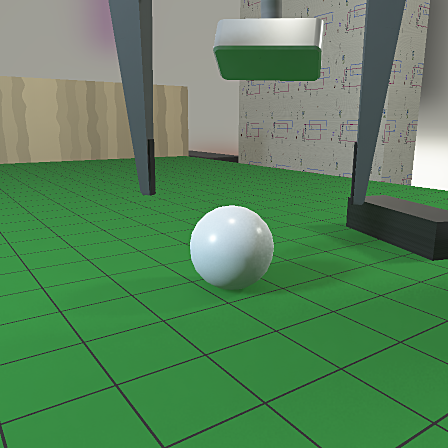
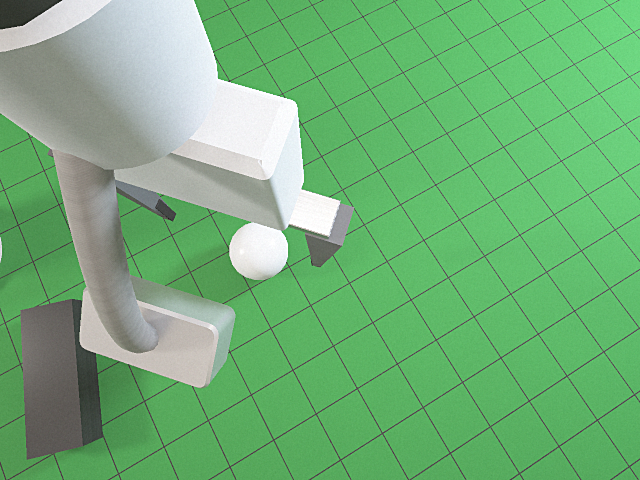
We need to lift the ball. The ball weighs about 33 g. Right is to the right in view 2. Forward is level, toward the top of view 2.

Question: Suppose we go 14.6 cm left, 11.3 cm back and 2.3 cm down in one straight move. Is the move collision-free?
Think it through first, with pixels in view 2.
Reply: Path of the gripper's tip: (242, 239) to (41, 396)
Height above the table: 5.2 cm to 2.9 cm
Nothing is in the way.
Answer: Yes
